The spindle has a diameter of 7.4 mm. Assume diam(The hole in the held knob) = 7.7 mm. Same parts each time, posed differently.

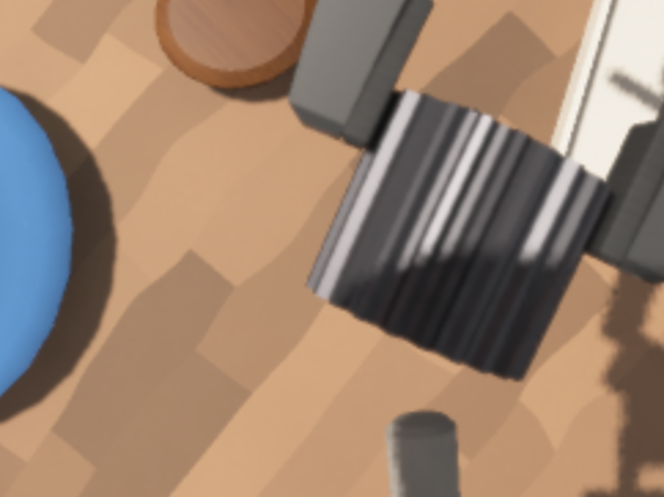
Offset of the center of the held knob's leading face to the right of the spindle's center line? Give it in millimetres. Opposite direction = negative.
0.2
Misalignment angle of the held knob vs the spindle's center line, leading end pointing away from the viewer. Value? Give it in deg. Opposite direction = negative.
-3
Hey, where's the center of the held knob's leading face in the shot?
(415, 328)

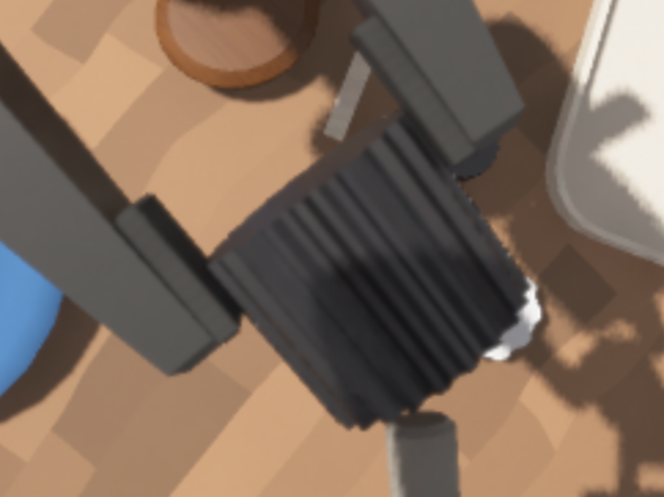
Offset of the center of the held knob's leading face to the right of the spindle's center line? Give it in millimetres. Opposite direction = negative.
1.4
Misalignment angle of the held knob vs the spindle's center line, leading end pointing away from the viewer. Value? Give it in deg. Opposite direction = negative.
10
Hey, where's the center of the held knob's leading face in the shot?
(429, 347)

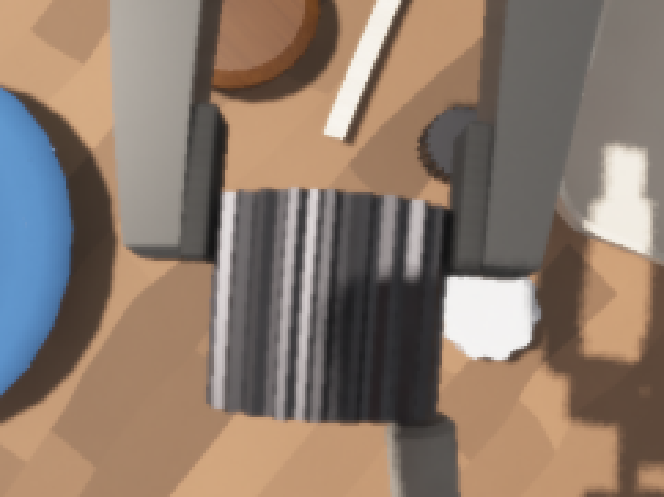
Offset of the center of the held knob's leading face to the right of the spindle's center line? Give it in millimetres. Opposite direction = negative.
-9.8
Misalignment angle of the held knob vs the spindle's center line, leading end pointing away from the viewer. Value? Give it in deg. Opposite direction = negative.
-9
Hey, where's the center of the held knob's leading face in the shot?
(321, 406)

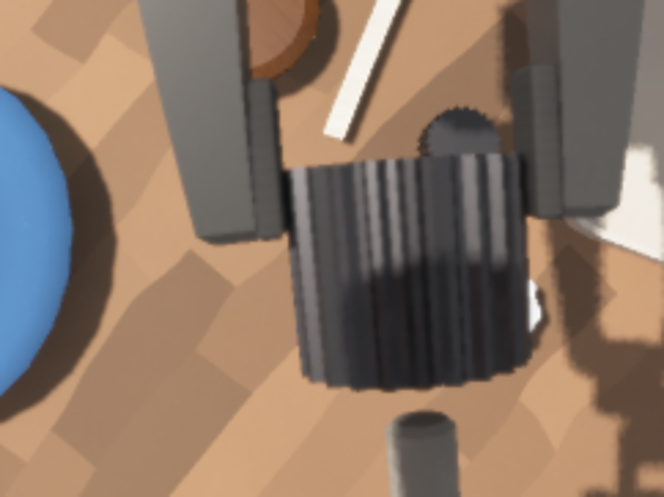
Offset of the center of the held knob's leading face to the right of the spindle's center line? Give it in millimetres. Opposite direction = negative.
0.0
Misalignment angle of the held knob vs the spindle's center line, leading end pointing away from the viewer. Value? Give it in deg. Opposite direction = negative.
0
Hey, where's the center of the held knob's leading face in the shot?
(416, 360)
